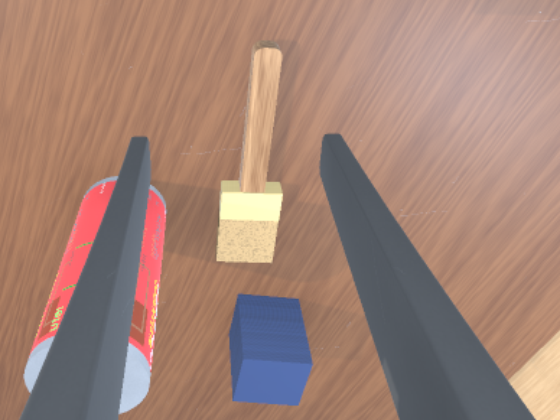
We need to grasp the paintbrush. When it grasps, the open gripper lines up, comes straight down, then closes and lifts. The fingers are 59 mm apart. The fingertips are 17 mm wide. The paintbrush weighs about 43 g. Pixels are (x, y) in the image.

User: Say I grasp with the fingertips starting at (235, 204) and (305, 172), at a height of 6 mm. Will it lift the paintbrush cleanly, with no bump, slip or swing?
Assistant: No
